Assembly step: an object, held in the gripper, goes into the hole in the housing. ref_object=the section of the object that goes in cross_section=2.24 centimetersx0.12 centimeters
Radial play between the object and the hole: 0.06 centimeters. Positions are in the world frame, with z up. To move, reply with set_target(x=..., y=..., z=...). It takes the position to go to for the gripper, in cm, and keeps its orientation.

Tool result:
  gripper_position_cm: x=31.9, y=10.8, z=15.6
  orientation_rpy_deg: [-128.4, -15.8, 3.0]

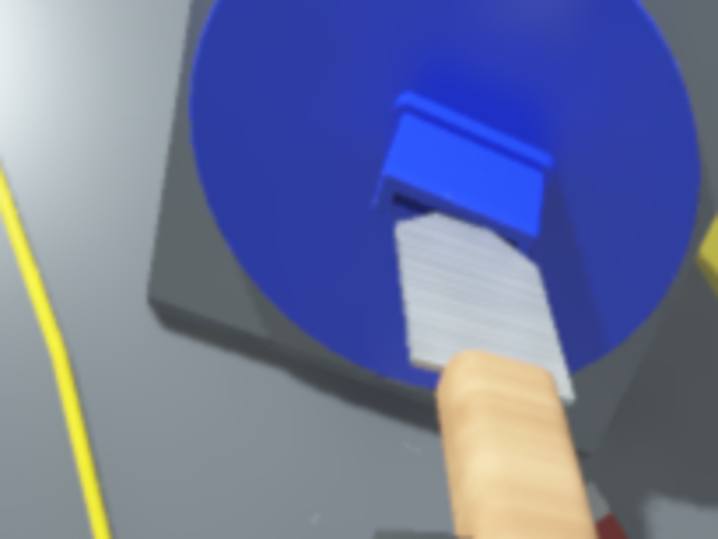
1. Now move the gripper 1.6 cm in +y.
set_target(x=31.9, y=12.4, z=15.6)
